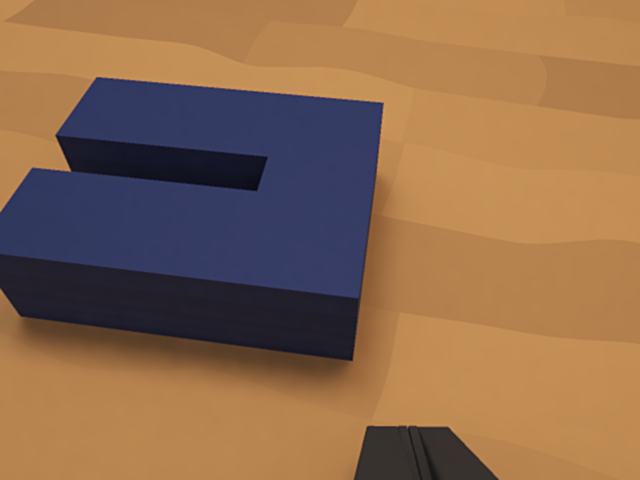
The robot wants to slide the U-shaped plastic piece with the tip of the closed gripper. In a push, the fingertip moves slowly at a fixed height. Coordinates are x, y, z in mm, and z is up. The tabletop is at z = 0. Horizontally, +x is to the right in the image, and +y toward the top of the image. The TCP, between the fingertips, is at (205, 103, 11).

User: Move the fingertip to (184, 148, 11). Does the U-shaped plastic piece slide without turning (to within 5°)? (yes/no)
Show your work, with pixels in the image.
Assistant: The push goes from (407, 433) to (311, 266).
In the image, it goes mostly up.
The center of mass is at (218, 204). Projected to the push's height, it's at (220, 212).
The push's line passes right of the center of mass.
Pushing up, right of the center of mass, turns it counterclockwise.
Answer: no

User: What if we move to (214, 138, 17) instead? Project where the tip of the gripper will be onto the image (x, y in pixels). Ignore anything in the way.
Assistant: (430, 284)

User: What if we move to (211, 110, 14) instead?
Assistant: (429, 397)
